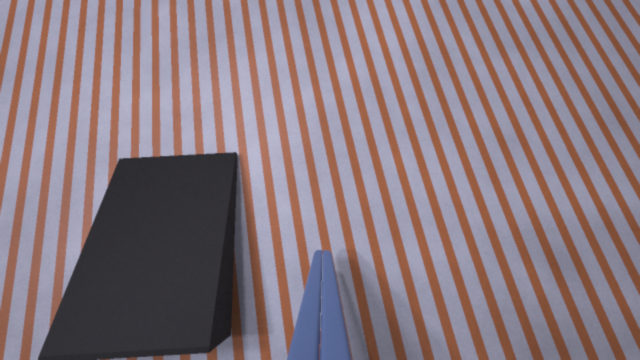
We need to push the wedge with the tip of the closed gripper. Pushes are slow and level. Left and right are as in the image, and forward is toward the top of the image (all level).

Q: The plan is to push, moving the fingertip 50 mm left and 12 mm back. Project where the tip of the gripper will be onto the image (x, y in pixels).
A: (198, 284)

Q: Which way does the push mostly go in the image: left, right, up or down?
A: left

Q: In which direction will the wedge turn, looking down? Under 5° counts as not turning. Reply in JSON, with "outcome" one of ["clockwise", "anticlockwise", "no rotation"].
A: {"outcome": "clockwise"}

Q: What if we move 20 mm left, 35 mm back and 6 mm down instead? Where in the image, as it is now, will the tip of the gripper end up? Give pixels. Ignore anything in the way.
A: (273, 342)

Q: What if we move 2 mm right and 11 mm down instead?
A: (326, 253)
